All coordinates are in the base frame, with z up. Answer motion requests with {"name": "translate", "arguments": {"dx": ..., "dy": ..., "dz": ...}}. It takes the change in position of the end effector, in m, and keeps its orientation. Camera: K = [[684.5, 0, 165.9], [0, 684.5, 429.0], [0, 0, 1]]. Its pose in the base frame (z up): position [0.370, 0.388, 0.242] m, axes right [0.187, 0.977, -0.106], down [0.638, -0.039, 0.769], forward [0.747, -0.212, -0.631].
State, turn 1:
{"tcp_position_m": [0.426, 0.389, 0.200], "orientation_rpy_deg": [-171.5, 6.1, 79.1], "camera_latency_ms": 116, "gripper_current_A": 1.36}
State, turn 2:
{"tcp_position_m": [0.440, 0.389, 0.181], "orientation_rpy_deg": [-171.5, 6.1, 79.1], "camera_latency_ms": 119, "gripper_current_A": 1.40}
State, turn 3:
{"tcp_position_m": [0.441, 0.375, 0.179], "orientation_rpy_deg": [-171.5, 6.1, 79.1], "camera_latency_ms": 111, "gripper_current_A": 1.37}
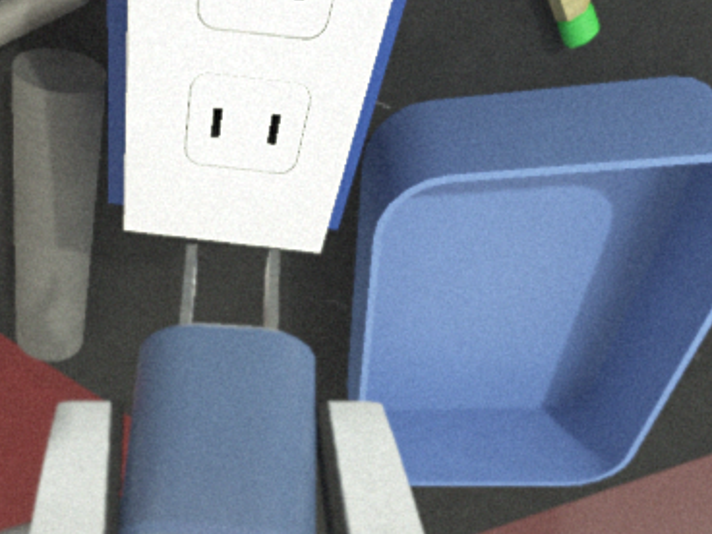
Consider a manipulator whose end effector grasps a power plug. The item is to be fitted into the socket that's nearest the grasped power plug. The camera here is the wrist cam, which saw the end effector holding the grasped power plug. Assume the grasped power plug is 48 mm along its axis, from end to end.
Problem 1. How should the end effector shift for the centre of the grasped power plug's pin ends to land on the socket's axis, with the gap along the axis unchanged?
{"name": "translate", "arguments": {"dx": 0.008, "dy": -0.001, "dz": 0.000}}
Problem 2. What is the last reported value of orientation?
[-171.5, 6.1, 79.1]
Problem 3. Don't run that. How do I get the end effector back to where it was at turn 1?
{"name": "translate", "arguments": {"dx": -0.015, "dy": 0.014, "dz": 0.021}}
